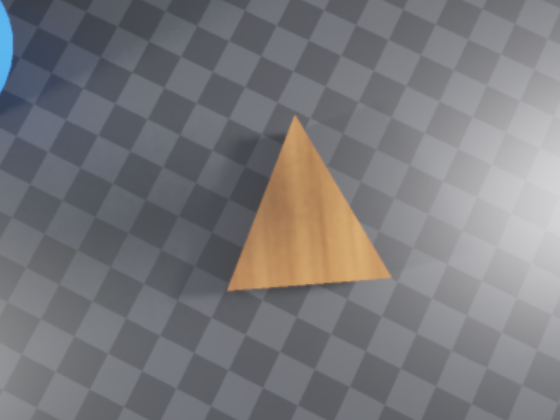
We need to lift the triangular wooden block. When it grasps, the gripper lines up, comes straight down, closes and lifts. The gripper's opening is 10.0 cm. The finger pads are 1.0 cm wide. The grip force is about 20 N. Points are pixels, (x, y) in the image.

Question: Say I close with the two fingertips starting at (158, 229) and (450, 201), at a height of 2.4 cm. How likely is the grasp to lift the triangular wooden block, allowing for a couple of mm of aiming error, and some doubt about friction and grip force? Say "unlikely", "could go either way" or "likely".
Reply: could go either way
